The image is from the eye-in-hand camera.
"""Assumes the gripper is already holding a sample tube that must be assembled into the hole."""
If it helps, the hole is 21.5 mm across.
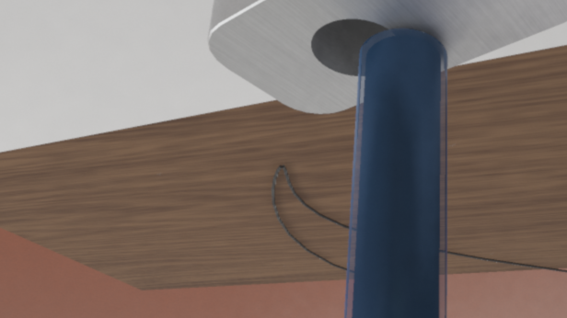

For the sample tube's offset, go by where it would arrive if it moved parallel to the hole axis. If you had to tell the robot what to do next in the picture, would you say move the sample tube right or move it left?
I'd say move it left.
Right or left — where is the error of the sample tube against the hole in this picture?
Right
